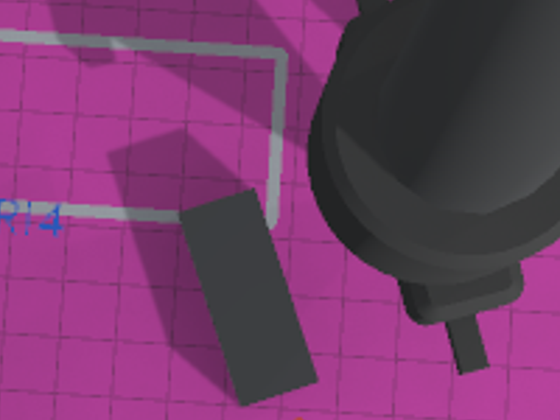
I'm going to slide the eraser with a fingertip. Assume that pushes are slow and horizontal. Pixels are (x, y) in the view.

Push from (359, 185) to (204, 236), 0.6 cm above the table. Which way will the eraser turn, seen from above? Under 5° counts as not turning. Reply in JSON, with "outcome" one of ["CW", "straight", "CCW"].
{"outcome": "CCW"}
